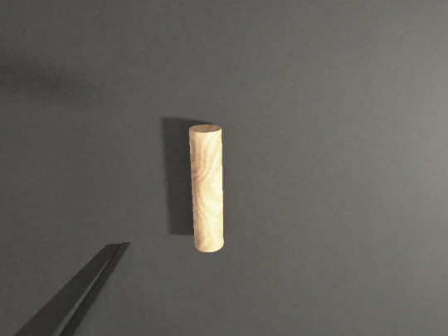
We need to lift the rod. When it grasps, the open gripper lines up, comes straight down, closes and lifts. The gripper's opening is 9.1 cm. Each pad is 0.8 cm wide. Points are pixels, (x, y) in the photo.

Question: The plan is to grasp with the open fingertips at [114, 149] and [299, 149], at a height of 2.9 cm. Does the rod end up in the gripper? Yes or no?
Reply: No
